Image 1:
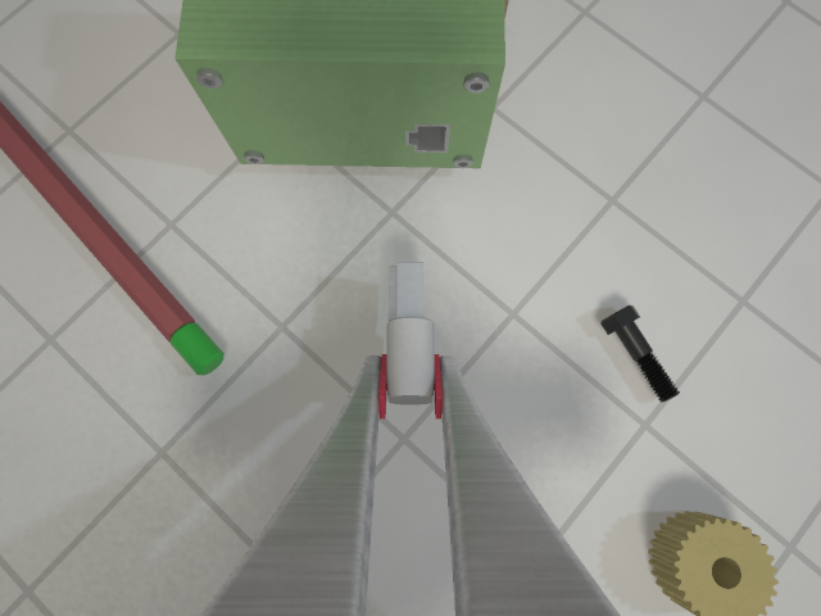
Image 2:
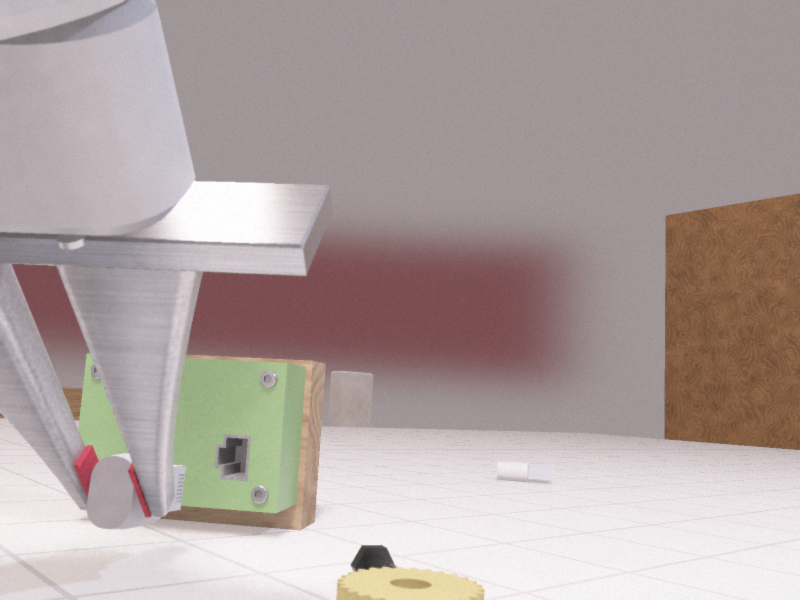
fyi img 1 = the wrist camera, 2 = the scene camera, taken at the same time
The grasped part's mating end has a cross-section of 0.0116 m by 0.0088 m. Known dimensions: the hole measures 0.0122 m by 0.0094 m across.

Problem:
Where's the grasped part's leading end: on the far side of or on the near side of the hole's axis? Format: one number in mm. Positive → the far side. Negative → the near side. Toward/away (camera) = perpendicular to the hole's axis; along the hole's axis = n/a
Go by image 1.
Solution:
+6
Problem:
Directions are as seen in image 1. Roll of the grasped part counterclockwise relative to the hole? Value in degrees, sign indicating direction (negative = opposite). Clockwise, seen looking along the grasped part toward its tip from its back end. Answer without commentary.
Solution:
0
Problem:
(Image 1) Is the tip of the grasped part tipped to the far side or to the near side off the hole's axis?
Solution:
far side
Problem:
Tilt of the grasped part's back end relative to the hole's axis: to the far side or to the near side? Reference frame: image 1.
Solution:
near side
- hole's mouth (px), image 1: (431, 138)
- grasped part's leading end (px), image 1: (410, 269)
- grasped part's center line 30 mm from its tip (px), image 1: (410, 384)
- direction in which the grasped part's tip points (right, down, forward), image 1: [0.00, -0.96, 0.29]
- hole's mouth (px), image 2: (235, 457)
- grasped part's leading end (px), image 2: (171, 486)
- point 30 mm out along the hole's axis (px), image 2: (196, 464)
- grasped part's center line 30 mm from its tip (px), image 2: (118, 491)
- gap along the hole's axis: 34 mm
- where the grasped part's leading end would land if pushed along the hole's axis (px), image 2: (219, 475)
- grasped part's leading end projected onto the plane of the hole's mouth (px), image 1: (413, 149)
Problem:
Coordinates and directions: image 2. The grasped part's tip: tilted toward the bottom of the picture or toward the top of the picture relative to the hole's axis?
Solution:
down
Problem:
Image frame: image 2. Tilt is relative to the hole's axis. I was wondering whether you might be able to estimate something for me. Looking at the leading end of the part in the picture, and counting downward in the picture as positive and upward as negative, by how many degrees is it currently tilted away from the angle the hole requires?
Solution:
+3°
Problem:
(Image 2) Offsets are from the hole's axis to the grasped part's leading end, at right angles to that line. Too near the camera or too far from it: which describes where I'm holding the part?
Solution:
Too far from it.
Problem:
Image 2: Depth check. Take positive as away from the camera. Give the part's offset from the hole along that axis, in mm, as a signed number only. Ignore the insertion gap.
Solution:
+6
